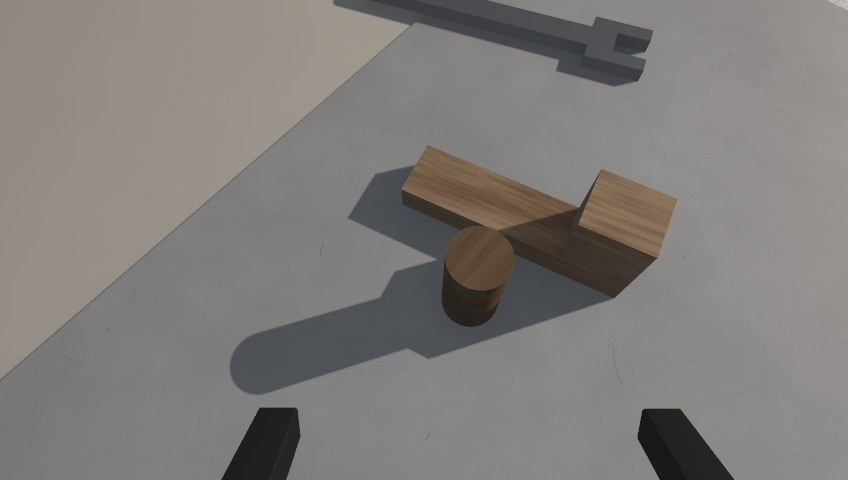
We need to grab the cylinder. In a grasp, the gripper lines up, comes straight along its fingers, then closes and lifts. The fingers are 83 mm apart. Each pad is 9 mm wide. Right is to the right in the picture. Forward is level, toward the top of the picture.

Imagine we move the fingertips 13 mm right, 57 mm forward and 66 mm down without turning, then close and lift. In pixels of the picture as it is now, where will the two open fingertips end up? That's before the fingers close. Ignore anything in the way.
(382, 289) and (586, 289)

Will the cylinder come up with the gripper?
Yes

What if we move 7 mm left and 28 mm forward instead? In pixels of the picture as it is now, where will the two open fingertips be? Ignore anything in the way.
(284, 312) and (595, 312)

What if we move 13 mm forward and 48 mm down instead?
(335, 394) and (579, 394)

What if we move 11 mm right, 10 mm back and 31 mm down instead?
(355, 468) and (642, 469)

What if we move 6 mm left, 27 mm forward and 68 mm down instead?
(330, 365) and (544, 365)

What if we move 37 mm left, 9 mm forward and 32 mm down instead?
(205, 402) and (474, 403)

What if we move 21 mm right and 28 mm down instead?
(392, 432) and (676, 433)

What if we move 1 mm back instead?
(298, 426) and (640, 427)
